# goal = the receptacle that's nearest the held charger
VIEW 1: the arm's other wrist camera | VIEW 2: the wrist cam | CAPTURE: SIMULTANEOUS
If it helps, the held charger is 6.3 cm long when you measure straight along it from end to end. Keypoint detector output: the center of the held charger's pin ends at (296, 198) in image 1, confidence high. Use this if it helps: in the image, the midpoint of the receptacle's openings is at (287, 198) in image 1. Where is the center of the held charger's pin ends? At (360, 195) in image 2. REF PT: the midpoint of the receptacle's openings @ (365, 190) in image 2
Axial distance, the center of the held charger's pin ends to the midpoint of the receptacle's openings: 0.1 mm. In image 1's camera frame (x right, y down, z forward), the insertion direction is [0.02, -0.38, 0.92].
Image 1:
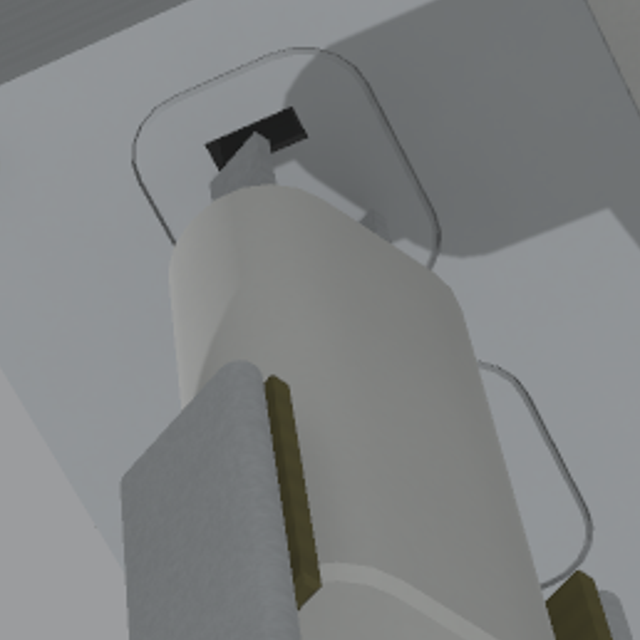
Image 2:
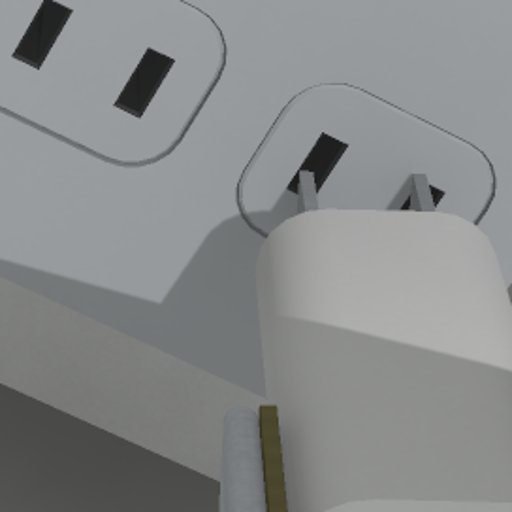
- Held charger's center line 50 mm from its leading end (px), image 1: (369, 575)
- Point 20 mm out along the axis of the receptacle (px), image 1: (311, 329)
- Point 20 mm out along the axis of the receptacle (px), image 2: (385, 288)
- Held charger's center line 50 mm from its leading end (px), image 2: (416, 480)
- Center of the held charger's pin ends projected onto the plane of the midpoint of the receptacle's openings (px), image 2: (360, 194)
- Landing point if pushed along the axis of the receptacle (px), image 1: (296, 197)
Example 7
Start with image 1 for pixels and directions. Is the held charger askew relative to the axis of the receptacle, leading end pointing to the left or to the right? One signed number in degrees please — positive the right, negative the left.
0
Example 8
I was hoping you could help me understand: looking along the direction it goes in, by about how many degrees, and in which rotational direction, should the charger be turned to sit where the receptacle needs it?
27° clockwise
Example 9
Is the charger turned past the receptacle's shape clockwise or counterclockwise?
counterclockwise
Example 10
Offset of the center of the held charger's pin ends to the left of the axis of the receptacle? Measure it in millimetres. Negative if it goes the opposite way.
-0.8
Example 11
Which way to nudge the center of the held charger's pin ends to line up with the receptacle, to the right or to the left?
Left
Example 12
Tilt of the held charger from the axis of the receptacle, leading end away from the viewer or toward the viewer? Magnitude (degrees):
0°
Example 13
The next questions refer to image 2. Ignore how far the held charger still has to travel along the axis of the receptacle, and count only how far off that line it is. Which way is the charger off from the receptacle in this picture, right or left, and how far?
Left, 0.7 mm
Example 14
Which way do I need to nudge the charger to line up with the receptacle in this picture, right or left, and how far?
Right, 0.7 mm
